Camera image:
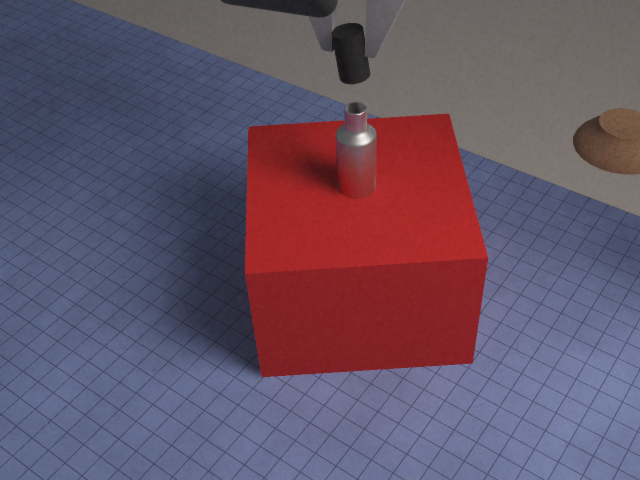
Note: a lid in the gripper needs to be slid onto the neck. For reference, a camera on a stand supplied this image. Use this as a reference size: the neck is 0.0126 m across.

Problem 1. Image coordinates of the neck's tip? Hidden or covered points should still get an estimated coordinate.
(355, 107)
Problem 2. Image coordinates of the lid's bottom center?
(354, 76)
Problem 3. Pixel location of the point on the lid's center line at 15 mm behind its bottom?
(350, 51)
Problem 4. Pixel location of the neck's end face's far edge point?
(355, 101)
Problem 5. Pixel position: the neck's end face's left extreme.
(344, 108)
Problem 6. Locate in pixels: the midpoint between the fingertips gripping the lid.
(349, 53)
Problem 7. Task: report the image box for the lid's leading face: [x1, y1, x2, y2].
[339, 68, 370, 84]
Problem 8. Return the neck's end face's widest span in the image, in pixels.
23
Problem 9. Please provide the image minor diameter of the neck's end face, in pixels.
13
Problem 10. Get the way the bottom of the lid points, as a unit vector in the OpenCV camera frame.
[0.18, 0.74, 0.65]
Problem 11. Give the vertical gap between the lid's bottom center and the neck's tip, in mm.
20
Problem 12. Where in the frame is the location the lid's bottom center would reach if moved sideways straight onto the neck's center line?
(355, 77)
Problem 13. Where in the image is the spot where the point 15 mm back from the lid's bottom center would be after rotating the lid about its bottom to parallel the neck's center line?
(354, 52)
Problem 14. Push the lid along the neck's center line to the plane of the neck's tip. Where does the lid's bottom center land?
(355, 106)
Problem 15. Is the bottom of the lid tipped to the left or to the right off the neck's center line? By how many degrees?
8° right
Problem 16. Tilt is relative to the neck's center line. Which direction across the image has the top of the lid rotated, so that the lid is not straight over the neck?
Left
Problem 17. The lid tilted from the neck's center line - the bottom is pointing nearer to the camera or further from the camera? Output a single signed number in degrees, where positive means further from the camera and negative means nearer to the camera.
-4
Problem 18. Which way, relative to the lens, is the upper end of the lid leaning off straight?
Away from the lens
